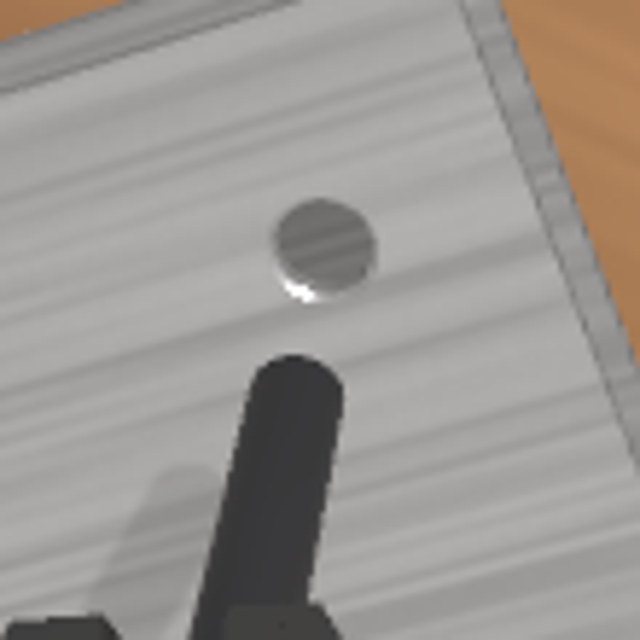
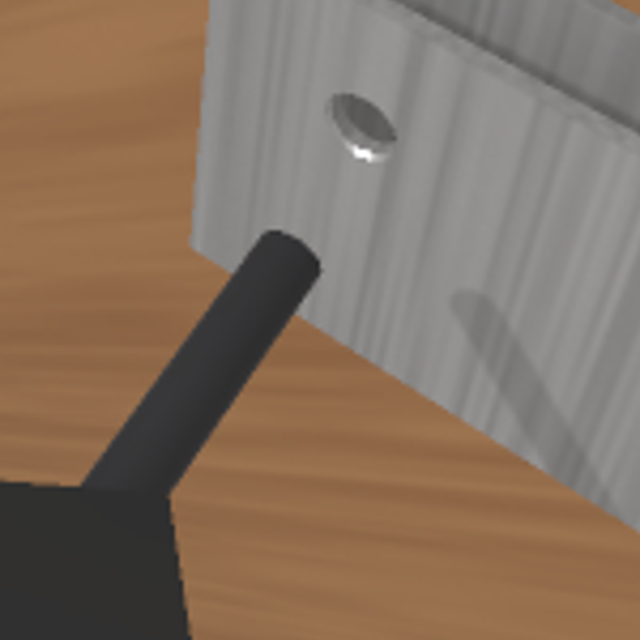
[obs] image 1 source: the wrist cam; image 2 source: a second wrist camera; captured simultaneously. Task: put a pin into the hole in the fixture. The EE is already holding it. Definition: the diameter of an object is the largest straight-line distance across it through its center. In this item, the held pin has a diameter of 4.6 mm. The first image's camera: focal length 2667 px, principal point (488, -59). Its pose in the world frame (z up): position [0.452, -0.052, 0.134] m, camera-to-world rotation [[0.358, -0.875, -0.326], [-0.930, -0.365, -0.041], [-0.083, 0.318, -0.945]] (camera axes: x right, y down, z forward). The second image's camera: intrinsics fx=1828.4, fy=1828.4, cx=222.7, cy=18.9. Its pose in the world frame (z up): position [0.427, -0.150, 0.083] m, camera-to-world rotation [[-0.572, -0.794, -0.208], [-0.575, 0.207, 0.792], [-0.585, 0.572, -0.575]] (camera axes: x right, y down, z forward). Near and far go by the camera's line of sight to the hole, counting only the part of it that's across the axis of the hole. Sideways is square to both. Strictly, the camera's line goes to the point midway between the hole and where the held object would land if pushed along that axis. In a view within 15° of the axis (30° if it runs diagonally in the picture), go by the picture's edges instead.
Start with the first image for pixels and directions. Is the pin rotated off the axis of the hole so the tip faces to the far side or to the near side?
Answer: near side
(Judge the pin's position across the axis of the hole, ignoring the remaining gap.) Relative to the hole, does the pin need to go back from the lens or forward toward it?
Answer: Forward toward the lens, 1.9 mm.
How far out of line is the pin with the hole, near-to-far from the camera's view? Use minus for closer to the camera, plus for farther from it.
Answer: +1.9 mm
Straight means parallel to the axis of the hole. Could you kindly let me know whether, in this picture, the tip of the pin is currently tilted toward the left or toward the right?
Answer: The tip is tilted toward the left.
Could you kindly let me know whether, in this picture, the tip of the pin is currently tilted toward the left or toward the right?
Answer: The tip is tilted toward the left.
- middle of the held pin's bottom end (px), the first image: (296, 396)
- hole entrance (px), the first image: (322, 251)
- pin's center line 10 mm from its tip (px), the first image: (269, 522)
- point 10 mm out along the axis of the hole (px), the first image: (292, 340)
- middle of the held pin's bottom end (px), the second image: (289, 256)
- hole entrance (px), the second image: (360, 127)
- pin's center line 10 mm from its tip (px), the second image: (209, 370)
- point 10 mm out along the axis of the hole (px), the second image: (277, 220)
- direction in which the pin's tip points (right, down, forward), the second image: [0.51, -0.61, 0.60]
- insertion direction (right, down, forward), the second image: [0.59, -0.57, 0.57]
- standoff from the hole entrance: 11.6 mm
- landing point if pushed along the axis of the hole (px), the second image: (386, 146)
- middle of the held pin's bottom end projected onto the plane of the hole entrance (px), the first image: (330, 288)
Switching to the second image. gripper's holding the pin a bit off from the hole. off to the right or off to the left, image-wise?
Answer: to the right
